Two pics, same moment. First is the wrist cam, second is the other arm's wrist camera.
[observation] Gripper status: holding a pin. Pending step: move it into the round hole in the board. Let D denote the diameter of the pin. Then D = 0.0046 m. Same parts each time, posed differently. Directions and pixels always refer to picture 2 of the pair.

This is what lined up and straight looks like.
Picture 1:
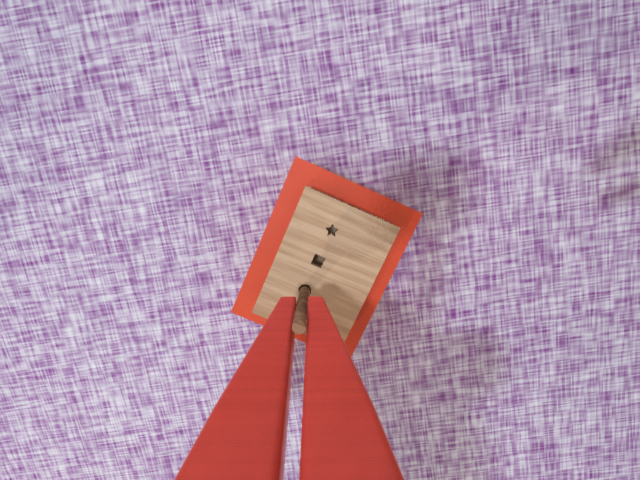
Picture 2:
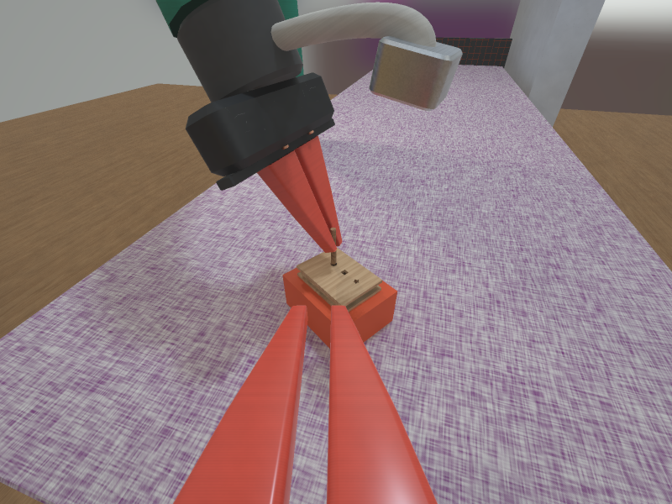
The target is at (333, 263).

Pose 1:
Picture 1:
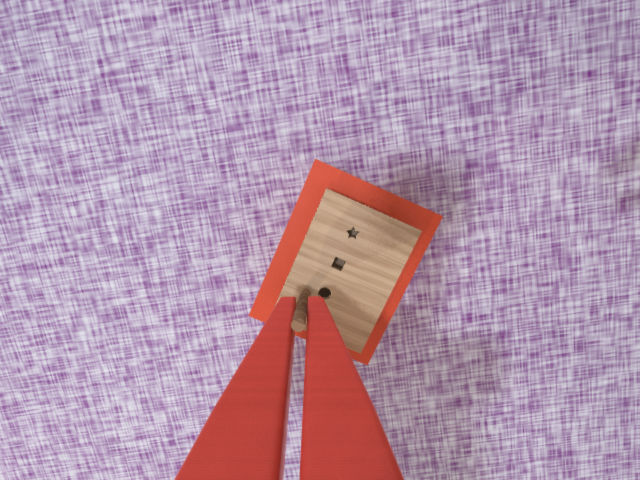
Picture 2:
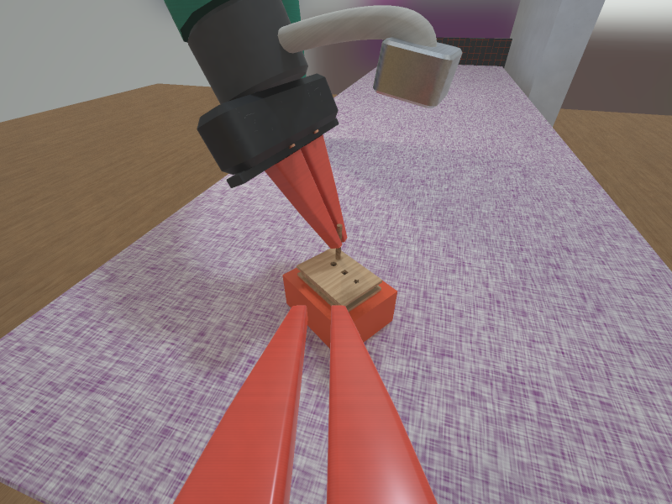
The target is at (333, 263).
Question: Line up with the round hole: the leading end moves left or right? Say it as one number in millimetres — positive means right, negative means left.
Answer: -3.9

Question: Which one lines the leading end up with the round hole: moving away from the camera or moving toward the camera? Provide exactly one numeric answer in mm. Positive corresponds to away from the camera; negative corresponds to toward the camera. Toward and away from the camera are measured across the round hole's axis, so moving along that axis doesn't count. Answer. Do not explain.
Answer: -7.3

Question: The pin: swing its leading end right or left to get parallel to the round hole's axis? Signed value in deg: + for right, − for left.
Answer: 2.1

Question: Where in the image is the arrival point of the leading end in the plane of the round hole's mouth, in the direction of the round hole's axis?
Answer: (337, 258)

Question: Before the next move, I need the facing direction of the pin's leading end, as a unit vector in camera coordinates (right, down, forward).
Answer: [-0.03, 0.79, 0.62]
